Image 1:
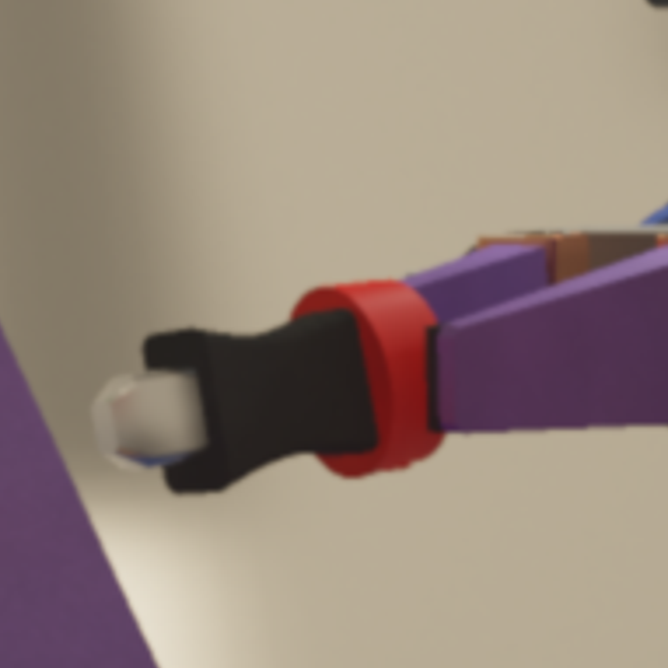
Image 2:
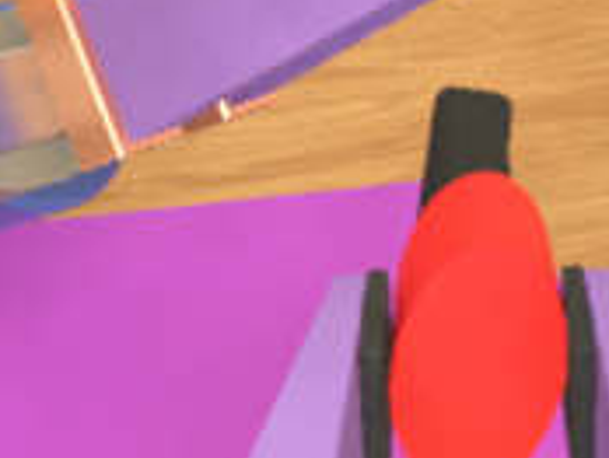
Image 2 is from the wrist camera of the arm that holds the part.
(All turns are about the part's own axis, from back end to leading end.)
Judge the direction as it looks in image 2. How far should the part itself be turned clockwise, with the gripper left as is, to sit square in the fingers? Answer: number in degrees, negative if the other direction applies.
-10

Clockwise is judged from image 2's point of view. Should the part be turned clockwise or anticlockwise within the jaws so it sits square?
anticlockwise

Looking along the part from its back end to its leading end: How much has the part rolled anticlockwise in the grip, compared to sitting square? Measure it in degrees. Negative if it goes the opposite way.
-10
